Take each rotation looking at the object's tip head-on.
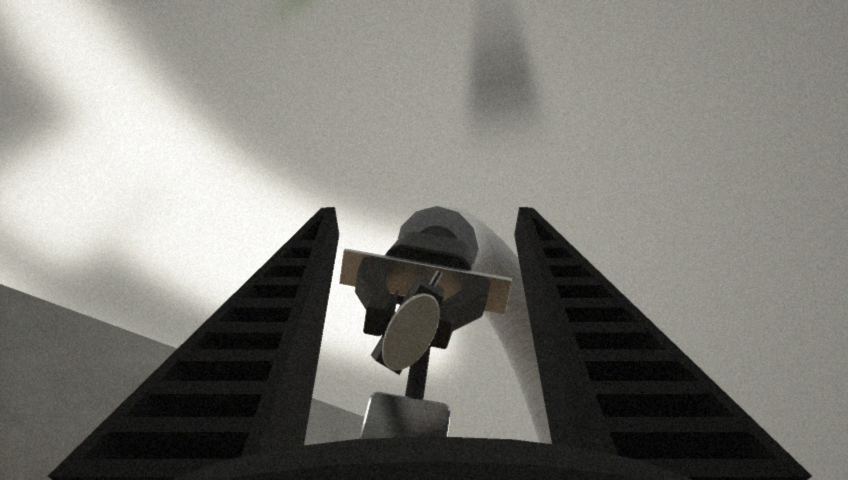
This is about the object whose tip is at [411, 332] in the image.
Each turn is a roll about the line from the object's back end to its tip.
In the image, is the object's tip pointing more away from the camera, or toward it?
Toward
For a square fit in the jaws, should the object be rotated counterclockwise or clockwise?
Counterclockwise
